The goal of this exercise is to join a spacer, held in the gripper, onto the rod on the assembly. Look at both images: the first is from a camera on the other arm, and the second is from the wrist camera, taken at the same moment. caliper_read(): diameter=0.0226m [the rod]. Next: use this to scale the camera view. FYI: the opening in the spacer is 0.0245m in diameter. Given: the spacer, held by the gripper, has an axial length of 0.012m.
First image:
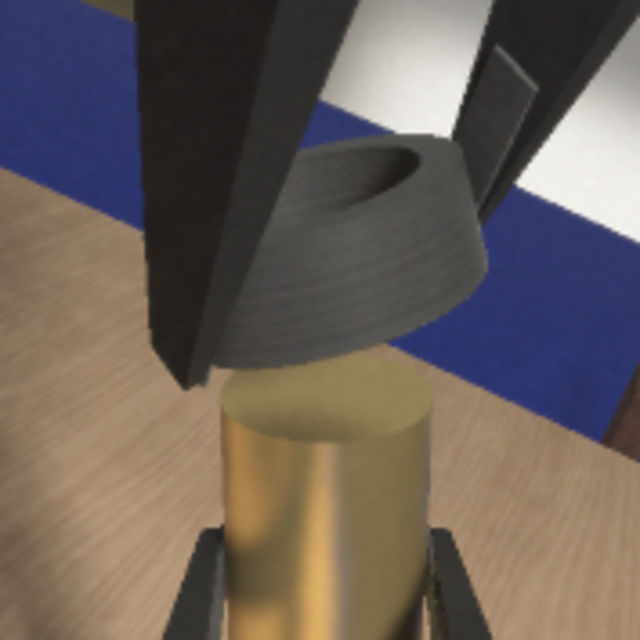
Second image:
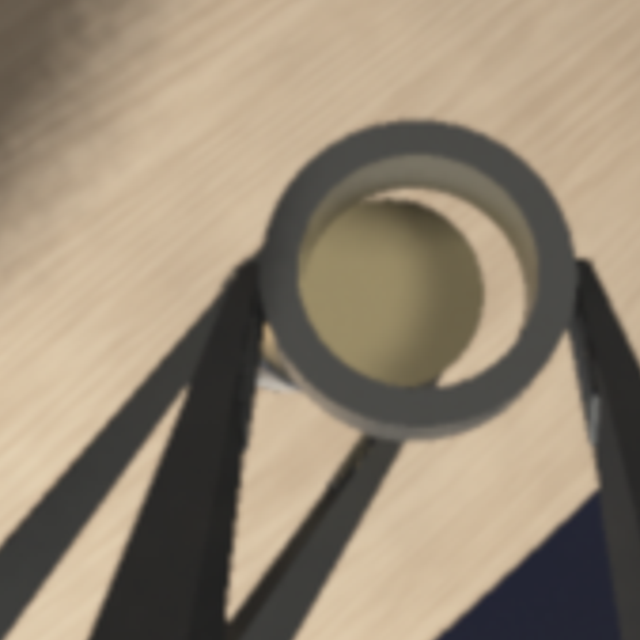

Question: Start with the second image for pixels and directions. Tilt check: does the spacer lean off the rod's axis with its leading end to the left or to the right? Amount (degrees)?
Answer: right, 11°
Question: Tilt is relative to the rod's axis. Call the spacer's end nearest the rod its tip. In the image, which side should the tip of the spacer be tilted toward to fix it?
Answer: Left
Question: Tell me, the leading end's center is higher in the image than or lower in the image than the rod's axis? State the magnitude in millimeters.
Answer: lower, 1 mm
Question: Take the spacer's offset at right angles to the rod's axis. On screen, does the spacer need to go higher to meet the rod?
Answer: Yes
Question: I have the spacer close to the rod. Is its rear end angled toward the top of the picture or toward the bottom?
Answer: Top
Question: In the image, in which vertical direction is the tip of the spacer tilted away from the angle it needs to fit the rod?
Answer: Down
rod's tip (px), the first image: [326, 393]
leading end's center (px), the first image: [331, 298]
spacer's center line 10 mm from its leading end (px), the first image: [305, 206]
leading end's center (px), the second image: [414, 295]
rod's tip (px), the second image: [392, 292]
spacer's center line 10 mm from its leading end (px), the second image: [417, 273]
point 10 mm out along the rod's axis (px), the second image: [412, 287]
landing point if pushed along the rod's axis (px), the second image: [391, 300]
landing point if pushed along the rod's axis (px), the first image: [330, 397]
